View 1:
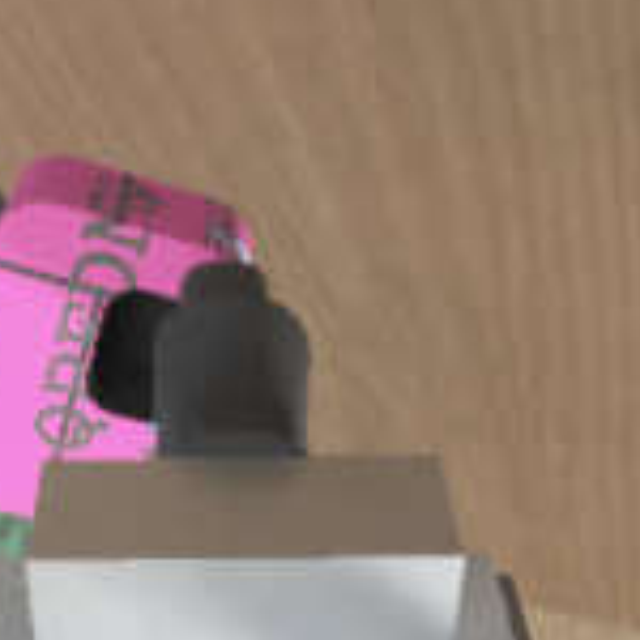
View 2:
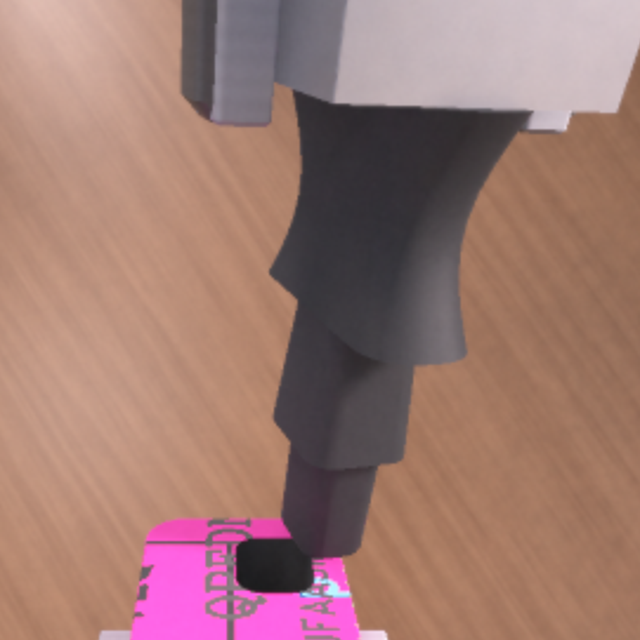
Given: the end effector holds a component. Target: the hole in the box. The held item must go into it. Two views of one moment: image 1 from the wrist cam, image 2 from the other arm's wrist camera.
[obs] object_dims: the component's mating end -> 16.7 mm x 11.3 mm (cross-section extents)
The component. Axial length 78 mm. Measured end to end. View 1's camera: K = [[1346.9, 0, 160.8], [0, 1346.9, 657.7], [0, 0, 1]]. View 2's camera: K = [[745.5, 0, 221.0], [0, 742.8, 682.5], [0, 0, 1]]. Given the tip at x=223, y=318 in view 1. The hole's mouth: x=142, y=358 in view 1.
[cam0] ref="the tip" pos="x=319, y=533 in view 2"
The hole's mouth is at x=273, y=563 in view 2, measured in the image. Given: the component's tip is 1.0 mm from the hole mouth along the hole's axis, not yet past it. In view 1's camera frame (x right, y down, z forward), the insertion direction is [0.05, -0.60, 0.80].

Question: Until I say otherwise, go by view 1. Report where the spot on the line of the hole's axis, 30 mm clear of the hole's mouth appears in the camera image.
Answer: x=125, y=467

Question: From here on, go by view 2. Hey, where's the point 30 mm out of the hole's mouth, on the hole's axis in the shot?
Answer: x=283, y=386

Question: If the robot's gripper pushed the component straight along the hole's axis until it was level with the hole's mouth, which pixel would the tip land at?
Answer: x=318, y=538

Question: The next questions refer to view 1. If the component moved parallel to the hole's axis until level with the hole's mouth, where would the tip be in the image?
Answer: x=223, y=315

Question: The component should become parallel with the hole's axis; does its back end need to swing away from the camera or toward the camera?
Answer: Toward

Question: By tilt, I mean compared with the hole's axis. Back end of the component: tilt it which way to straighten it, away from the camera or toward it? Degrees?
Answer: Toward the camera, 4°

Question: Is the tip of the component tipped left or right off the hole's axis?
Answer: Left

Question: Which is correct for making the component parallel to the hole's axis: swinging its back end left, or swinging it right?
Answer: Left

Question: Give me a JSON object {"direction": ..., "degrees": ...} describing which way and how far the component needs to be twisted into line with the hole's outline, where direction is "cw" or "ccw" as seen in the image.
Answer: {"direction": "cw", "degrees": 17}

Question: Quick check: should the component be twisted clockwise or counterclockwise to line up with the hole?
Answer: clockwise

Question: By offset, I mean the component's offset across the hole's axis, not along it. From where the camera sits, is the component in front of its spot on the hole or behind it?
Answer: in front

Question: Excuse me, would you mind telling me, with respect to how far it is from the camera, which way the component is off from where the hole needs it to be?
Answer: Too near the camera
